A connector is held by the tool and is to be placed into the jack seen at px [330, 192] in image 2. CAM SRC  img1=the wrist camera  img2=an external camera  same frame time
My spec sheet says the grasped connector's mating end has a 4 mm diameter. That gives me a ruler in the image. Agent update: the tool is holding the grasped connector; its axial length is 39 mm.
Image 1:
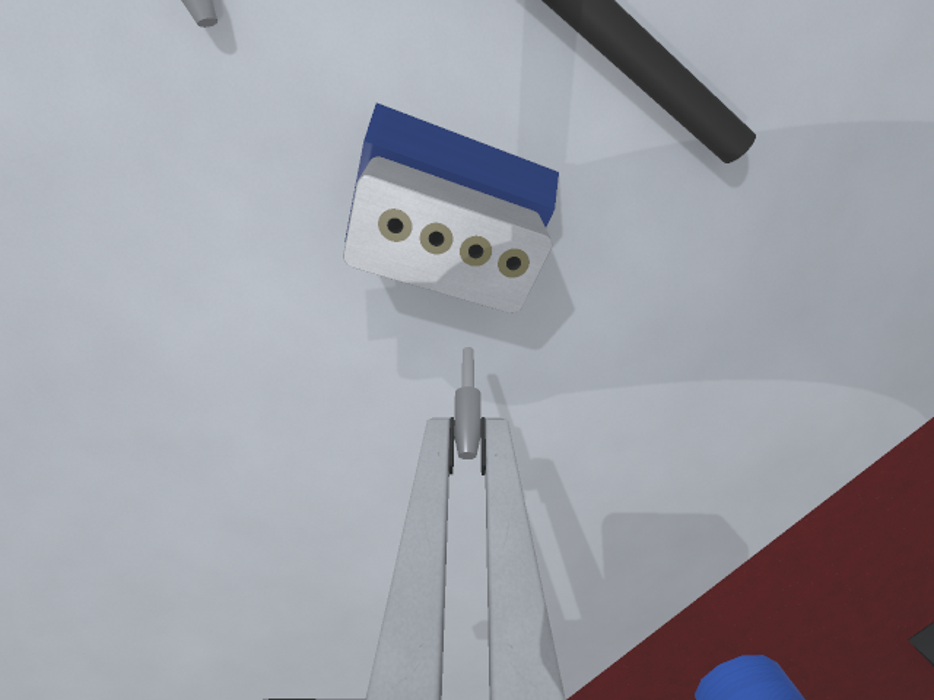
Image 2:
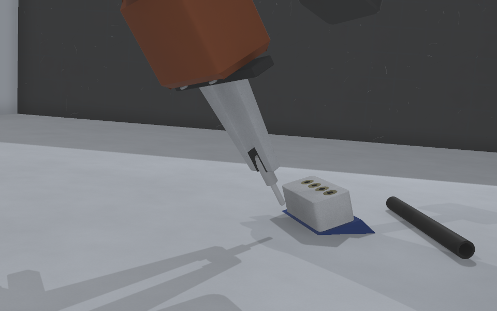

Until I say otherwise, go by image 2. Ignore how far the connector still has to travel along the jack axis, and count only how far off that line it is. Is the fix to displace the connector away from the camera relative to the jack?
Yes
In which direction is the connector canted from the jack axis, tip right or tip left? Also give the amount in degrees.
13° right
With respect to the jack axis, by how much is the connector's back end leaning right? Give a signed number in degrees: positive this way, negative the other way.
-13
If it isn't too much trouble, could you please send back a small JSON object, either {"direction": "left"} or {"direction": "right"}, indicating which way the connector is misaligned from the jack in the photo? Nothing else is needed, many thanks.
{"direction": "left"}
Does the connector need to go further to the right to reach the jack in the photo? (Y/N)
Y
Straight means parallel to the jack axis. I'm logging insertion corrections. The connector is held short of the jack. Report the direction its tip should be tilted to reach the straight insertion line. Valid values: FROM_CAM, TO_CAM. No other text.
TO_CAM
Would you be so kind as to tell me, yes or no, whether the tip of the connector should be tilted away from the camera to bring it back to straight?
No
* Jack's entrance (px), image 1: (513,263)
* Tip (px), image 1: (468,349)
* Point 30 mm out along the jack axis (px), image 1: (527,315)
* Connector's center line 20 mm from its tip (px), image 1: (467,398)
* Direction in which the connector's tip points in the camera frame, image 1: [0.01, -0.79, 0.61]
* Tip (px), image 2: (283,204)
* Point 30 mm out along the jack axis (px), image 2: (322,151)
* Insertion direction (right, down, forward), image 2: [0.21, 0.95, 0.22]
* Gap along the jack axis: 1.6 mm
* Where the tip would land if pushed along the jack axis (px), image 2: (283,206)
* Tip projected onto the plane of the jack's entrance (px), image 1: (468,346)
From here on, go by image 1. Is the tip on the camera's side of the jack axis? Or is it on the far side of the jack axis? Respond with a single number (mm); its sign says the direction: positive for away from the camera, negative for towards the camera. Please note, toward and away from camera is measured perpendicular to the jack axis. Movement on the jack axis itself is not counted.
29.4
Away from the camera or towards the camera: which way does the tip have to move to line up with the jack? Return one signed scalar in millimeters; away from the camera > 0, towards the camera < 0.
-29.4
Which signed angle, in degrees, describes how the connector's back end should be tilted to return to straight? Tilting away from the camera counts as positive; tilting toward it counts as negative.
-15°
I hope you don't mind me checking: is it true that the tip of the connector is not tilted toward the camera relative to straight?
No
